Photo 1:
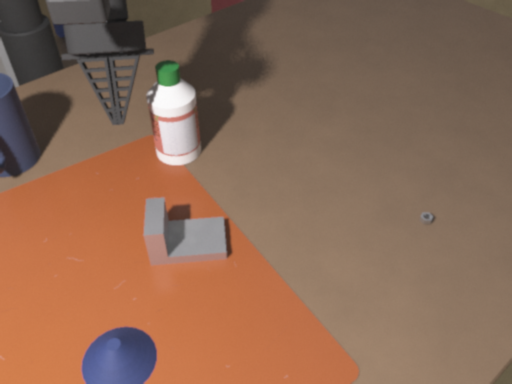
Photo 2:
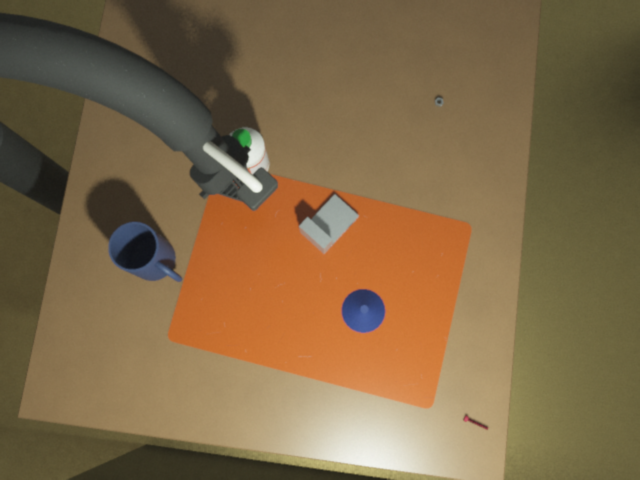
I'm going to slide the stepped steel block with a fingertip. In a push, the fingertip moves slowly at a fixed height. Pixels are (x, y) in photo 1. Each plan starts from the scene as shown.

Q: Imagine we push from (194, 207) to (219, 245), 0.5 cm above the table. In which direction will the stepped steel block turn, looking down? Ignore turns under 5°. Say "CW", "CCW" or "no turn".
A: CW

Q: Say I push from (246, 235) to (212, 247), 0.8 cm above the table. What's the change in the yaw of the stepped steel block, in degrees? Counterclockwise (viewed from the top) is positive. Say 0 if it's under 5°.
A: -7

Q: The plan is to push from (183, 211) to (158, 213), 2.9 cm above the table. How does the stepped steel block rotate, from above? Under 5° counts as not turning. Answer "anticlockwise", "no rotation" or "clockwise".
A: anticlockwise
